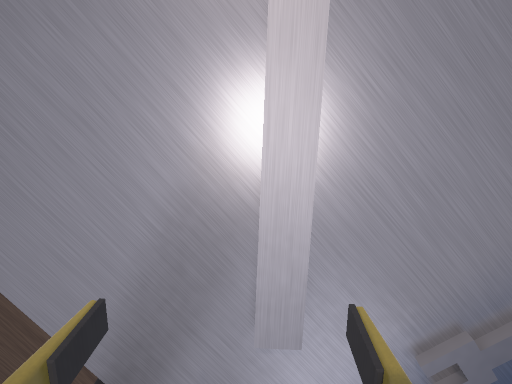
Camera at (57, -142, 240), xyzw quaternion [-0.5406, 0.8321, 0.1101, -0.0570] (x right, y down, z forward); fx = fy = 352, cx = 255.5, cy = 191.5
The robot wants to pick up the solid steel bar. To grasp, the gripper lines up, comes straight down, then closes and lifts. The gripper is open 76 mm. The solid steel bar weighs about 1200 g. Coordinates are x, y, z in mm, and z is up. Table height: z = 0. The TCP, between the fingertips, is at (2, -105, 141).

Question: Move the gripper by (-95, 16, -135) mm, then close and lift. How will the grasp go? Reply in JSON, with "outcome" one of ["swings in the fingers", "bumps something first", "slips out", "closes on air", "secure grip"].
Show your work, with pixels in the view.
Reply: Open fingertips: (229, 320) and (330, 323)
Their height above the table: 7 mm
Way in: clear.
The fingers overlap it by 11 mm from their tips.
Width at the pads: 34 mm
Once gripped, the pads press on it head-on.
Weight: about 1200 g
Center of mass: (286, 189), 103 mm horizontally from the middle of where it's gripped
That's more twist than the pads can resist.
Answer: {"outcome": "swings in the fingers"}
